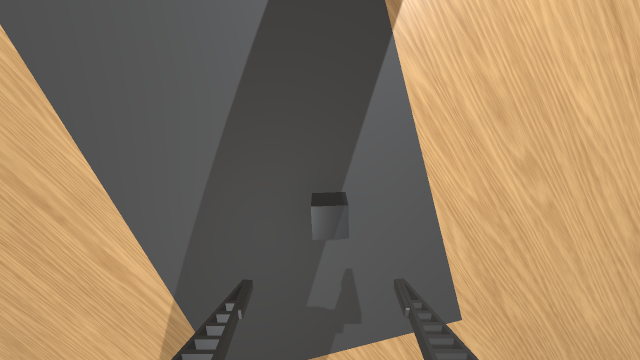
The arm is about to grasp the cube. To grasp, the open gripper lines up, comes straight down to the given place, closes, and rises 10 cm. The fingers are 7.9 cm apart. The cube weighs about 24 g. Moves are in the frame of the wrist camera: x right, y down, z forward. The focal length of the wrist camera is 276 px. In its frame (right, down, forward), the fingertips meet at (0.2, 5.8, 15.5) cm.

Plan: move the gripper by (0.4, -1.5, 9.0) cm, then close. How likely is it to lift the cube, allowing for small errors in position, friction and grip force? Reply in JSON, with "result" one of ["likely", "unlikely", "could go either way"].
{"result": "could go either way"}
